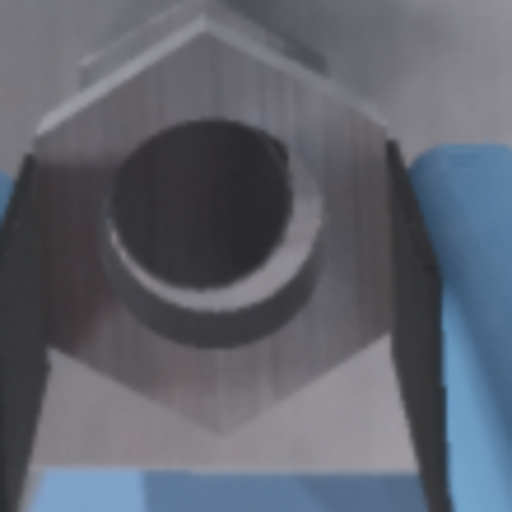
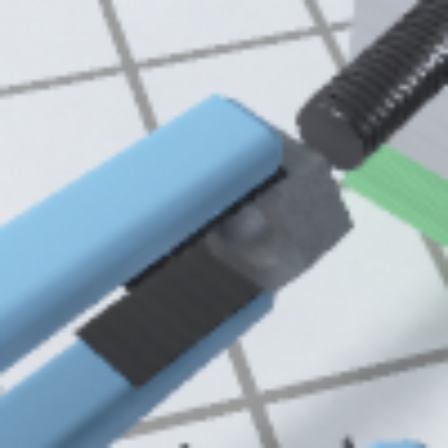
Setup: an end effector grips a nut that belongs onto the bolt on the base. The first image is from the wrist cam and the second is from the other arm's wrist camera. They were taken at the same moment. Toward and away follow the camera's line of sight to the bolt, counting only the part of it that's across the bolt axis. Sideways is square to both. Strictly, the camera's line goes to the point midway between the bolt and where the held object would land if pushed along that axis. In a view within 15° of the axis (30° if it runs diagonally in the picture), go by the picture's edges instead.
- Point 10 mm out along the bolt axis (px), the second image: (273, 188)
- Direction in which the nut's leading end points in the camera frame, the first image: [0.05, 0.01, 1.00]
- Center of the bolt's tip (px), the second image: (327, 138)
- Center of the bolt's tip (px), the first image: (199, 200)
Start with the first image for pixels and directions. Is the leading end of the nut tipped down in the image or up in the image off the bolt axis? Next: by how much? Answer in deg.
2° up
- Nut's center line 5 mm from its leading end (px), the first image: (213, 220)
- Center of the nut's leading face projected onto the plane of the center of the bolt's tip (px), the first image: (214, 183)
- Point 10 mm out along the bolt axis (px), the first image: (196, 227)
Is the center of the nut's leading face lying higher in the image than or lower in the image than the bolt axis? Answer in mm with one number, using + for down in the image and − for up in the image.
-1
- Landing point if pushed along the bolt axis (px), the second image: (333, 146)
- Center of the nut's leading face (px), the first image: (213, 203)
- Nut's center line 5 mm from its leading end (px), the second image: (262, 210)
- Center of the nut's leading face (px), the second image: (291, 185)
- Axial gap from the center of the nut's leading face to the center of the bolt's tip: 8 mm
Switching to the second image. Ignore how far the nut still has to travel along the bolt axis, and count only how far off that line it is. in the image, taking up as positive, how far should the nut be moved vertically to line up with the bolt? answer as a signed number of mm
+1 mm
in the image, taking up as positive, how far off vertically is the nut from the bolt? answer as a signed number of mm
-1 mm
